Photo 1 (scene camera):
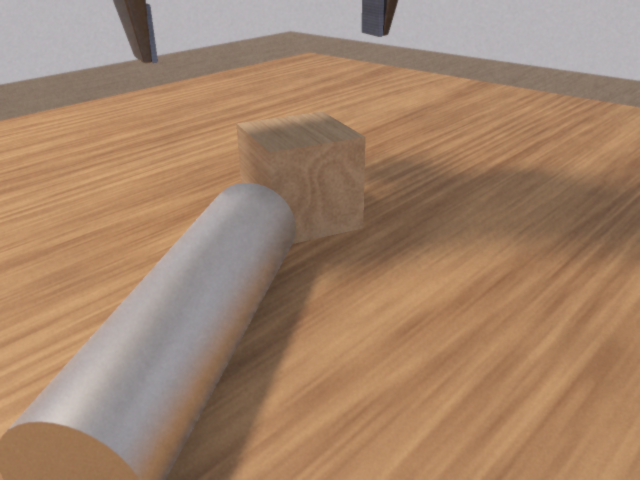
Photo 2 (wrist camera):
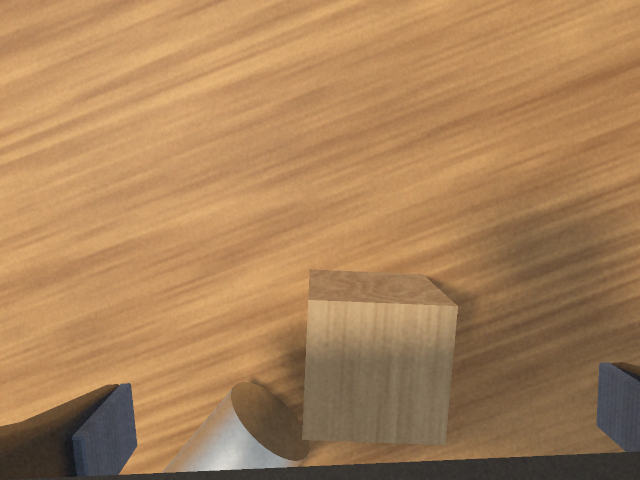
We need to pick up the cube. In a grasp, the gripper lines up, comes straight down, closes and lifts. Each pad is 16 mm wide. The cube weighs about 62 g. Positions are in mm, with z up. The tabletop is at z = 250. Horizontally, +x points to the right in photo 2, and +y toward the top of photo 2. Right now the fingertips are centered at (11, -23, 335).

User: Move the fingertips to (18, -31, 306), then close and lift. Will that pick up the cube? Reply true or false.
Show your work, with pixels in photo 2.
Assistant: Open fingertips: (197, 389) and (558, 373)
Their height above the table: 56 mm
Way in: clear.
Between the pads: nothing. They close 9 mm short of it.
Answer: false

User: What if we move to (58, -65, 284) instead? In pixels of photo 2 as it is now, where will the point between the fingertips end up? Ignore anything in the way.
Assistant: (479, 446)

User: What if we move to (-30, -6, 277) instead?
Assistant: (232, 280)

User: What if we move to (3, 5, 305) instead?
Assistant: (327, 264)

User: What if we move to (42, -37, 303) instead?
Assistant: (454, 397)
